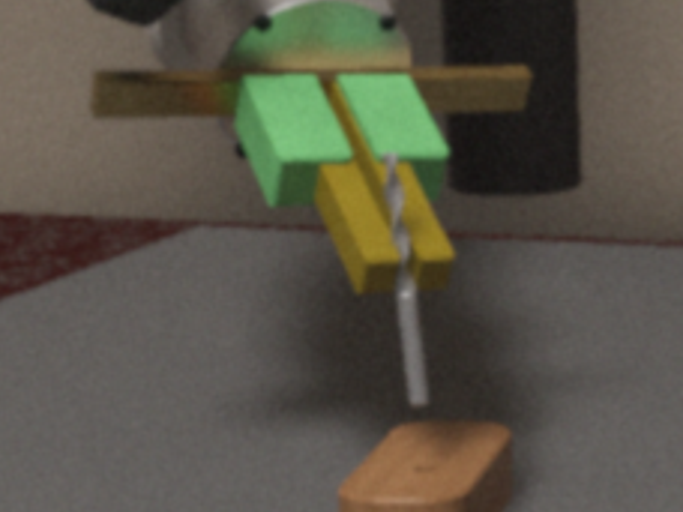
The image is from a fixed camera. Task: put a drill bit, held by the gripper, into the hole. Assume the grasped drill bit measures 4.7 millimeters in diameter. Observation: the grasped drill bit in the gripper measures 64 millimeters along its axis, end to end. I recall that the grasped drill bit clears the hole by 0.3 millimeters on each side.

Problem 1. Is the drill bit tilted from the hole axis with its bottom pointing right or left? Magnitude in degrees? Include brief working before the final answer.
Bottom at (419, 403)
50 mm back along its center line: (395, 207)
If it were straight, that would be at (413, 205)
The difference has a component of 18.1 px left
At about 4.13 px/mm, that's 18.1 / 4.13 = 4.4 mm
Its back end leans asin(4.4 / 50) = 5° that way, so its bottom points right
Answer: Right, 5 degrees
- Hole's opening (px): (424, 469)
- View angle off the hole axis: 75 degrees
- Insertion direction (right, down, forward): [0.00, 0.98, 0.21]
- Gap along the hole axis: 16.3 mm
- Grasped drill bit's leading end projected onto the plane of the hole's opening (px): (421, 466)
